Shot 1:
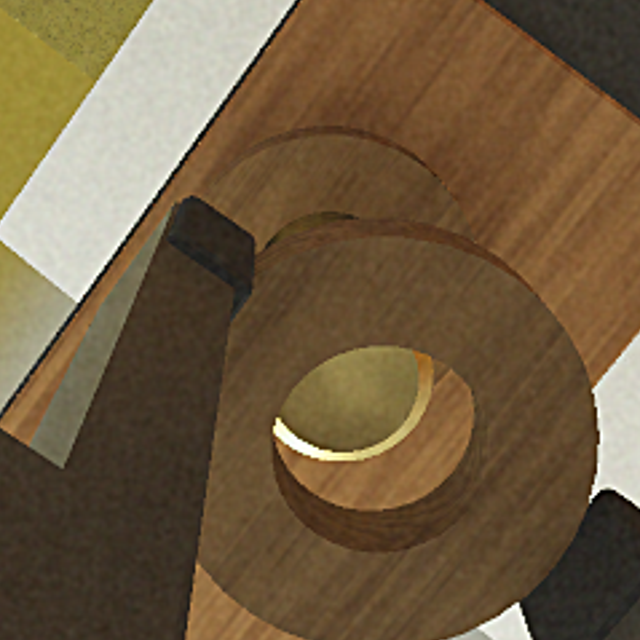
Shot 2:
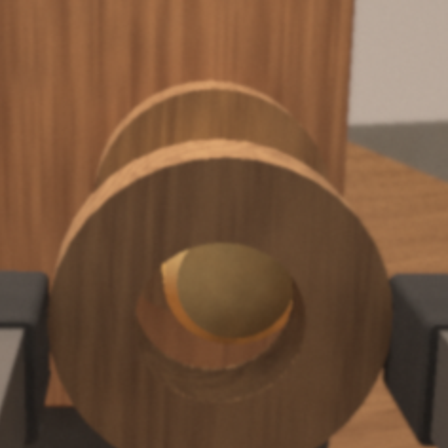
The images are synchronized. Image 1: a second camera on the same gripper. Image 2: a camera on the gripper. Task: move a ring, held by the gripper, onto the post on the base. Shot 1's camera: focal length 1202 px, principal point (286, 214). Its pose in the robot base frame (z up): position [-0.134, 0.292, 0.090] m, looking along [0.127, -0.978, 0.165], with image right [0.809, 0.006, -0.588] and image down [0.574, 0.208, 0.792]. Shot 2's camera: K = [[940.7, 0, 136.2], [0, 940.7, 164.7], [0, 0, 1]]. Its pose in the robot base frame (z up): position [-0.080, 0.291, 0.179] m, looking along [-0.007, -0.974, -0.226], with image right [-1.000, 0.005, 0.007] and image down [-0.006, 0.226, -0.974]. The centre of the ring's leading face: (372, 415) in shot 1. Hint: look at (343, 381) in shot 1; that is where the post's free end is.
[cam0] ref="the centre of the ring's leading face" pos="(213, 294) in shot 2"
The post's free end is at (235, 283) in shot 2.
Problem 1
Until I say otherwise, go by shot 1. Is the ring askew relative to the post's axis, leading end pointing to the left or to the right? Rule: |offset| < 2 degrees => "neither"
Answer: neither
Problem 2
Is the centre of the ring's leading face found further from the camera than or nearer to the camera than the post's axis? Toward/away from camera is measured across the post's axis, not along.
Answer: further
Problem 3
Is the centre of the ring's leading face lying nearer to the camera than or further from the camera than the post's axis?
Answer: further
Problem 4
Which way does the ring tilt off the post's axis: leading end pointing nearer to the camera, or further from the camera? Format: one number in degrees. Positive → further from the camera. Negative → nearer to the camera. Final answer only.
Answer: 1
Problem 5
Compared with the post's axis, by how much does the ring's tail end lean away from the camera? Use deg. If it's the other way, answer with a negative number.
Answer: -1
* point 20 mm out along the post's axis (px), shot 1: (353, 445)
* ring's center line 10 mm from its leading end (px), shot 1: (379, 447)
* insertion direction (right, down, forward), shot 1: [-0.01, -0.21, 0.98]
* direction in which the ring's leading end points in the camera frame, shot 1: [-0.01, -0.19, 0.98]
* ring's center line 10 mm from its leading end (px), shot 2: (219, 321)
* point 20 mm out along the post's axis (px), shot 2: (251, 333)
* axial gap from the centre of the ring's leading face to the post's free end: 5.3 mm
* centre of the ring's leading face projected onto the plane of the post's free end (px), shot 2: (210, 282)
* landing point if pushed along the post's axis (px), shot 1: (369, 400)
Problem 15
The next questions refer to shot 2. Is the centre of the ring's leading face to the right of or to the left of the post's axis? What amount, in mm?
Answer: left, 3.9 mm
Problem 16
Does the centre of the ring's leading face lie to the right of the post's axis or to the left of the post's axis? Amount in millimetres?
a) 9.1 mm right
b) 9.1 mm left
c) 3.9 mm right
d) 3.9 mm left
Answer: d
